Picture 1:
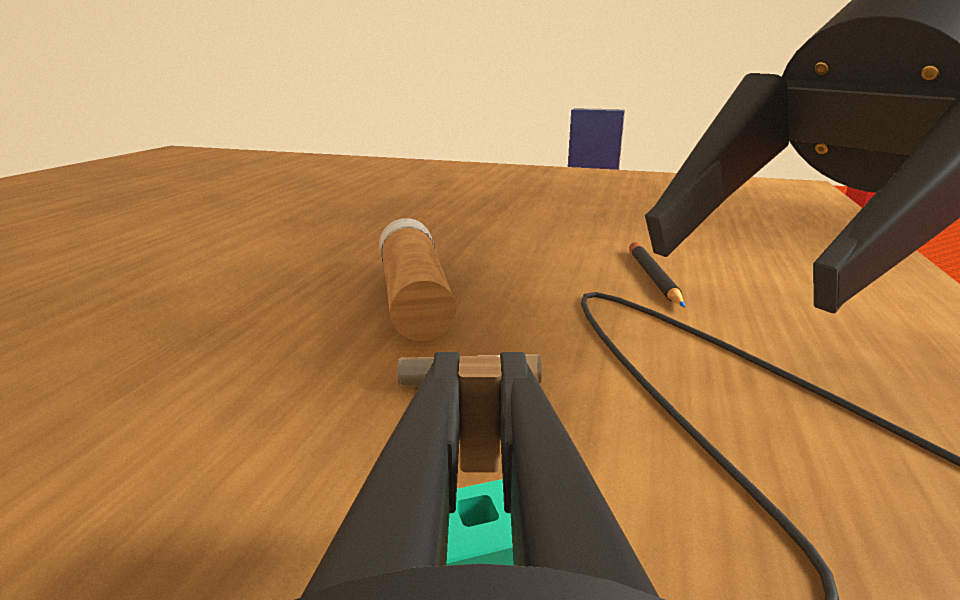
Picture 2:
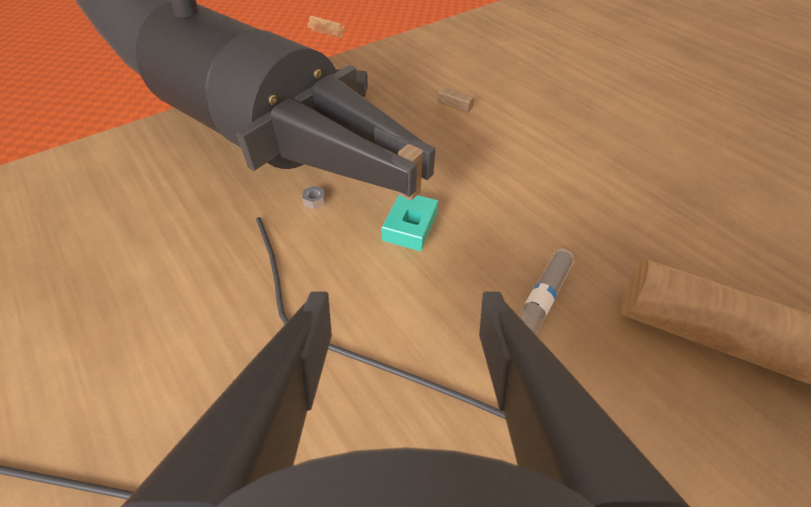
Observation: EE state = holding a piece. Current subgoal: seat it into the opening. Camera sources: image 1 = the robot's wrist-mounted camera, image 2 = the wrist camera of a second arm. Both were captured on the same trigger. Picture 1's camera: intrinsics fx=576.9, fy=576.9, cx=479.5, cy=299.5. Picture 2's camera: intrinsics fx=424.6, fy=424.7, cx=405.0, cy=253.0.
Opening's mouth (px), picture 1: [477, 510]
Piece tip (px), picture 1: [479, 459]
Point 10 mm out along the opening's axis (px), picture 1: [477, 480]
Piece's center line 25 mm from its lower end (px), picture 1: [479, 373]
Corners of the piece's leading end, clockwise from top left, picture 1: [461, 447], [498, 447], [499, 472], [460, 472]
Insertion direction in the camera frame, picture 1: [0.00, 0.92, 0.40]
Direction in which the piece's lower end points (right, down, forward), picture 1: [0.00, 0.92, 0.40]
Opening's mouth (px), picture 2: [412, 217]
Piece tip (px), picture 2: [409, 192]
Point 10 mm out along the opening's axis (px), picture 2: [413, 204]
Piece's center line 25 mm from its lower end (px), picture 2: [410, 155]
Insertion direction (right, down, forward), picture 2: [-0.02, 0.62, 0.78]
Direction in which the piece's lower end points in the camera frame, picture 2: [-0.01, 0.63, 0.78]
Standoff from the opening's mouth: 18.9 mm
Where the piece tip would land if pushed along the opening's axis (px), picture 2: [408, 215]
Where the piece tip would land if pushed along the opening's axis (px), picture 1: [479, 516]
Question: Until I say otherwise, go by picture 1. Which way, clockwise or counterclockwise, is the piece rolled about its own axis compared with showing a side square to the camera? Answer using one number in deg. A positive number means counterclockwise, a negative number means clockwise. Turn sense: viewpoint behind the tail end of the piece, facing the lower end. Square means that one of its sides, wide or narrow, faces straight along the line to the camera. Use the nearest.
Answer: 0.0
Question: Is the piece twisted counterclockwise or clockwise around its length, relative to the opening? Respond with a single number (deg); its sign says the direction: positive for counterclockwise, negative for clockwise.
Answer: -17.3
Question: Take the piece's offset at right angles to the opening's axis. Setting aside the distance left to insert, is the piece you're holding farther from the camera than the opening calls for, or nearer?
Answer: Nearer
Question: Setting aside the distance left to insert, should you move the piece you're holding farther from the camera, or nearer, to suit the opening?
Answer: Farther
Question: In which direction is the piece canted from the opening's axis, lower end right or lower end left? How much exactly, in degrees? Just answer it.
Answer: Right, 0.2 degrees
